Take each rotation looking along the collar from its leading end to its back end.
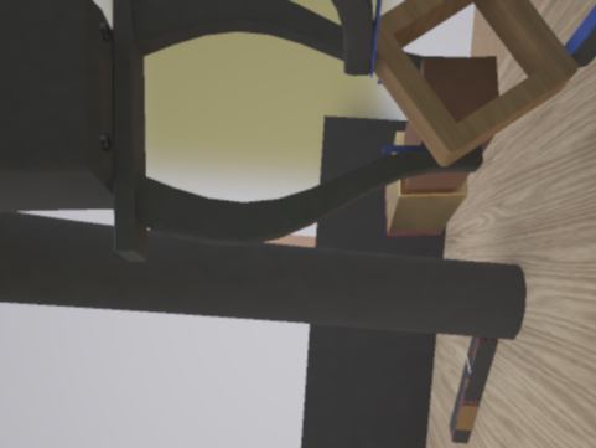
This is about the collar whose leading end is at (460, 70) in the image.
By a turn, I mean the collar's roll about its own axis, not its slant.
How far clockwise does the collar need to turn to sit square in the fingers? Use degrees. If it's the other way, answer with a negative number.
-31.8
